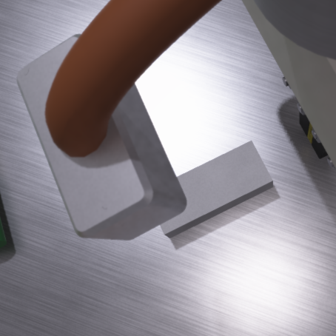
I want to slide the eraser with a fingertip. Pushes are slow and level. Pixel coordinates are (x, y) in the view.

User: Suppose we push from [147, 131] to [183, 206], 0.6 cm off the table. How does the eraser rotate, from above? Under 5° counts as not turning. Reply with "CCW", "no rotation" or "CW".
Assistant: CCW
